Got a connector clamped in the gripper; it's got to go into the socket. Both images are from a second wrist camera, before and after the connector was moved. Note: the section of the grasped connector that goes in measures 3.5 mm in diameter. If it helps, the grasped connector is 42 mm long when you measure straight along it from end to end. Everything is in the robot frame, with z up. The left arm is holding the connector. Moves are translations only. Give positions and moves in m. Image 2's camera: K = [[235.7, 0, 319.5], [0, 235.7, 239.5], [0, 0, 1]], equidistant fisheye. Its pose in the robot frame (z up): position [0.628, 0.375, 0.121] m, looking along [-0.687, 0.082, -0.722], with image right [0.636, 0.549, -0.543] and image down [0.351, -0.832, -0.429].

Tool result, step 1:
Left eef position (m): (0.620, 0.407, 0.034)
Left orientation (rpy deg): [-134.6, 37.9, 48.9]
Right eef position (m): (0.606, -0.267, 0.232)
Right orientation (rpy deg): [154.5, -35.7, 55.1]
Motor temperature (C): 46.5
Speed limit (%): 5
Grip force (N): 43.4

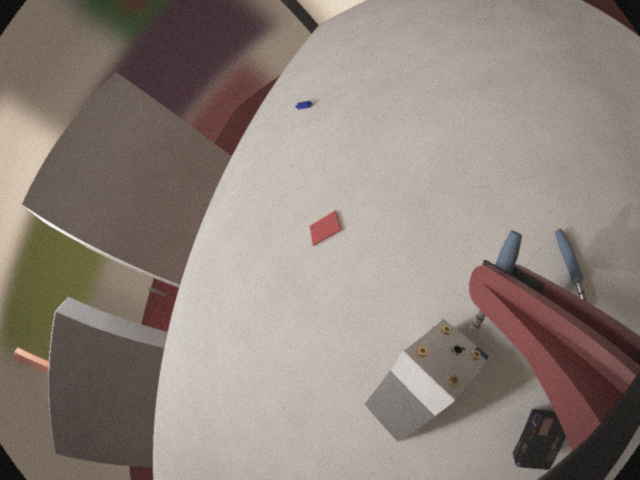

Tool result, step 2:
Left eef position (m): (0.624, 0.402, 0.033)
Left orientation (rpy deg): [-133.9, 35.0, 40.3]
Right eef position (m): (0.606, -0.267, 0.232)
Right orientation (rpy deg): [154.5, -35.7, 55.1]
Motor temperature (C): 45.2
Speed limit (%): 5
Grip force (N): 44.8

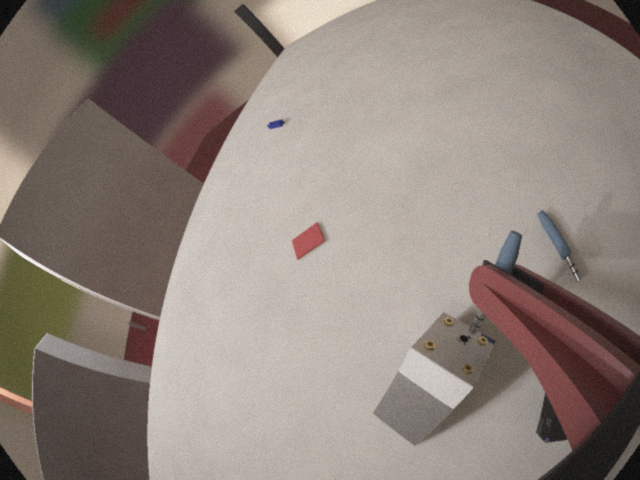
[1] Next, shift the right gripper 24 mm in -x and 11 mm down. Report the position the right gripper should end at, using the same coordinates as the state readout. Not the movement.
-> (0.582, -0.267, 0.221)
